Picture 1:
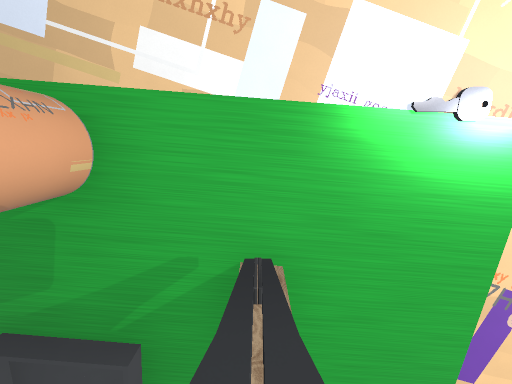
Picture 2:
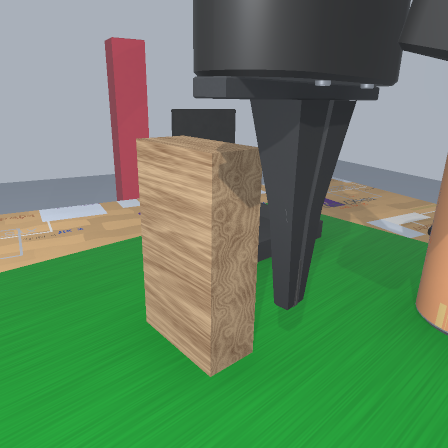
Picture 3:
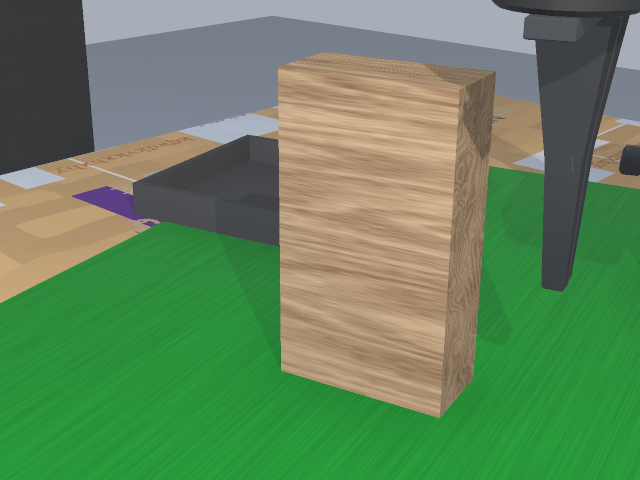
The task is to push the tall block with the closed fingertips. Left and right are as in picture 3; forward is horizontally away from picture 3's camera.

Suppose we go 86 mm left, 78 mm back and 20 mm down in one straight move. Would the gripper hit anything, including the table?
No
